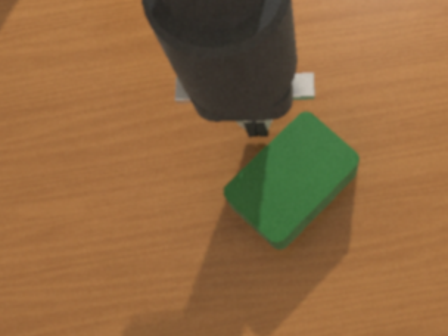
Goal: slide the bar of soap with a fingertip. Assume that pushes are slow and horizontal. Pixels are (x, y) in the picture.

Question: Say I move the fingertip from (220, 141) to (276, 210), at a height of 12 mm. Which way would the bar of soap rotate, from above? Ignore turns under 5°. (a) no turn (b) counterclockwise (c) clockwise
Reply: b
